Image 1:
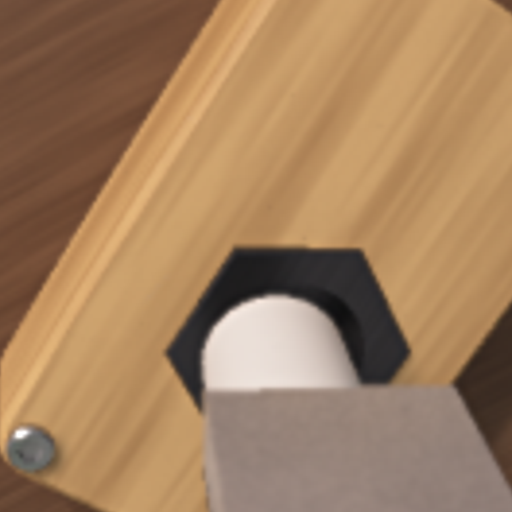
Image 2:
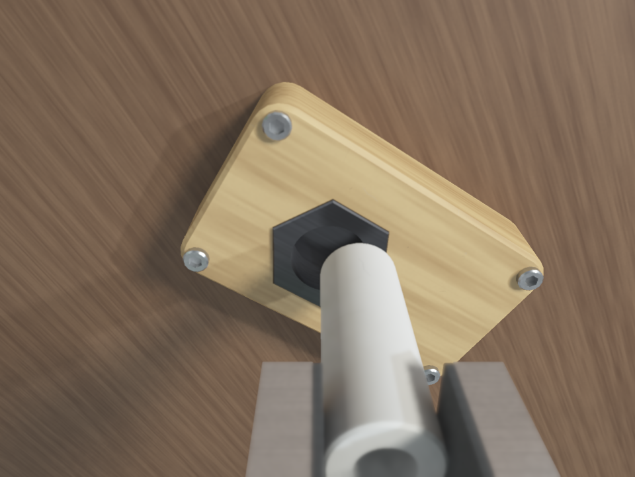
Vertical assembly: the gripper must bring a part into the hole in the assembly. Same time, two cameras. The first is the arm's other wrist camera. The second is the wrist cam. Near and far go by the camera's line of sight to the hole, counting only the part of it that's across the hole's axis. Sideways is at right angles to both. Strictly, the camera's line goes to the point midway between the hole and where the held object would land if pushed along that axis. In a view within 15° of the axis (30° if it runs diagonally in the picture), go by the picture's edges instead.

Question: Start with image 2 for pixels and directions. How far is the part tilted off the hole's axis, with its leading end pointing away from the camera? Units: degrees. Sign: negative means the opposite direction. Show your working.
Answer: If it were straight, the part would be seen about 35° from end-on
It's seen about 32° from end-on
Its back end leans 35 - 32 = 3° closer to the camera, so its leading end points farther from the camera
=> 3

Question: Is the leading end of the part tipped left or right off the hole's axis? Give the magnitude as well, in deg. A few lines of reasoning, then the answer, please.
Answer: Leading end at (358, 277)
50 mm back along its center line: (383, 457)
If it were straight, that would be at (379, 472)
The difference has a component of 4.2 px right
At about 6.86 px/mm, that's 4.2 / 6.86 = 0.6 mm
Its back end leans asin(0.6 / 50) = 1° that way, so its leading end points left
=> 1° left

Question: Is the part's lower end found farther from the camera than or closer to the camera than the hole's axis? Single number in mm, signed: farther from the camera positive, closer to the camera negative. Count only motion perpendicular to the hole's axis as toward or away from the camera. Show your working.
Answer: Image 2: leading end at (358, 277), hole at (329, 259)
Image 1: leading end at (274, 363), hole at (291, 354)
Let g be the gap along the axis, d the offset away from image 2's camera, and s the offset to the right in image 2
s ≈ 6.9 mm
In image 2 it looks 4.2 mm out along the axis: 0.55 g + 0.84 d - 0.04 s = 4.2
In image 1 it looks -2.5 mm across the axis (right is positive): 0.94 d + 0.35 s = -2.5
Solving: g = 16.1 mm, d = -5.2 mm
=> -5.2

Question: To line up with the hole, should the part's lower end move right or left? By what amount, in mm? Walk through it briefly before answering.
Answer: Leading end at (358, 277), hole at (329, 259)
Gap along the axis ≈ 16.3 mm
Pushed straight in, it lands at (354, 241)
Its miss has a component of 26.0 px right
Scale that way ≈ 3.75 px/mm
Offset = 26.0 / 3.75 = 6.9 mm
=> 6.9 mm left
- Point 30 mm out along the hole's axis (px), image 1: (342, 460)
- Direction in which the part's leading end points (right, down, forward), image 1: [0.00, -0.50, 0.87]
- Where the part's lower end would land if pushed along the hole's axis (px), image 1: (251, 313)

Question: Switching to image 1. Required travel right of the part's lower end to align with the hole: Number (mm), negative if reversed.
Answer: 2.6
